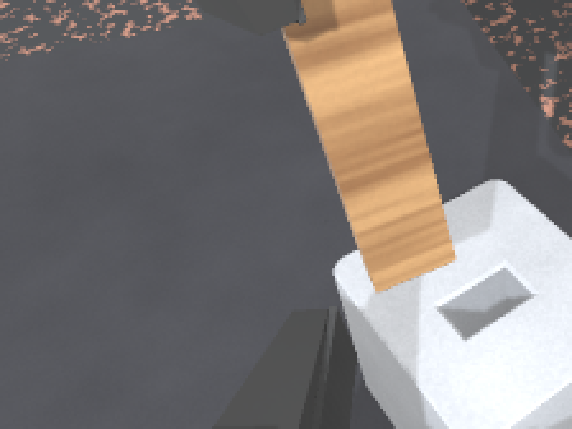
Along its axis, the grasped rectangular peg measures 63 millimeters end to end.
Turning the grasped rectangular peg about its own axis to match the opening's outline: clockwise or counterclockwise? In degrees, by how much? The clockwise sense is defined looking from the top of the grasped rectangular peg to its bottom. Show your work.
Across its bottom, its midline runs from (377, 282) to (445, 255)
Matched to the opening, that would run from (380, 286) to (442, 251)
So it's rolled about 12° clockwise
So: Counterclockwise, 12°
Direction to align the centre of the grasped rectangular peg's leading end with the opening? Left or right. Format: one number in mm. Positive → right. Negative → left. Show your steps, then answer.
Bottom at (411, 268), opening at (486, 298)
Gap along the axis ≈ 15.9 mm
Pushed straight in, it lands at (420, 323)
Its miss has a component of 67.7 px left
Scale that way ≈ 5.3 px/mm
Offset = 67.7 / 5.3 = 12.8 mm
So: 12.8
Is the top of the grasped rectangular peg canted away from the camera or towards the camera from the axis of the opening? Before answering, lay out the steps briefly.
If it were straight, the grasped rectangular peg would be seen about 40° from end-on
It's seen about 52° from end-on
Its top leans 52 - 40 = 12° away from the camera, so its bottom points towards the camera
So: Away
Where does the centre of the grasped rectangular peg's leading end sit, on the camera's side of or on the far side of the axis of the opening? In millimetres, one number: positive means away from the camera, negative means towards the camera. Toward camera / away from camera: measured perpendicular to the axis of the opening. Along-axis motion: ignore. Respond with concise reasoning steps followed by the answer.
Bottom at (411, 268), opening at (486, 298)
Gap along the axis ≈ 15.9 mm
Pushed straight in, it lands at (420, 323)
Its miss has a component of 16.3 px towards the camera
Scale that way ≈ 4.31 px/mm
Offset = 16.3 / 4.31 = 3.8 mm
So: -3.8
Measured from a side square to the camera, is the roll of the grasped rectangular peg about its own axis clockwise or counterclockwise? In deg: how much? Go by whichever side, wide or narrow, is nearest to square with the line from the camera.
Counterclockwise, 8°
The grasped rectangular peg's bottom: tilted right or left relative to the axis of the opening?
Right
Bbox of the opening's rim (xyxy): [438, 264, 533, 336]
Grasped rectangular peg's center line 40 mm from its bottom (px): (345, 50)
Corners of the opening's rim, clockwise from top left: (438, 304), (505, 264), (533, 292), (465, 336)
